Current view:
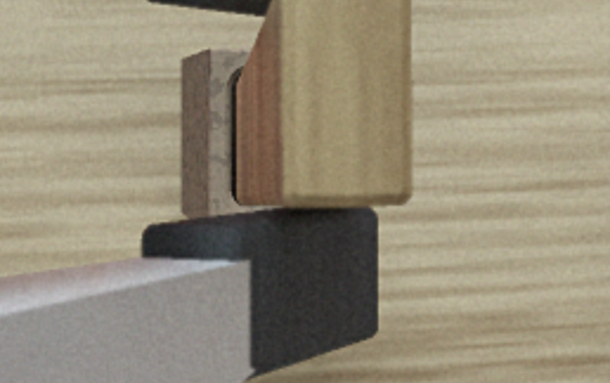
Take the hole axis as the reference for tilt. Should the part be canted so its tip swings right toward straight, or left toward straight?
Left
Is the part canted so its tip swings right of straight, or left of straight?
Right
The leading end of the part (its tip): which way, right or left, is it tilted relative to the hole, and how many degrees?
Right, 6°
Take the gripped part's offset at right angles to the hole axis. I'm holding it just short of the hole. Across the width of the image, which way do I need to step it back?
To the right.
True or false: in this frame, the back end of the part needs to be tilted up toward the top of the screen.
False
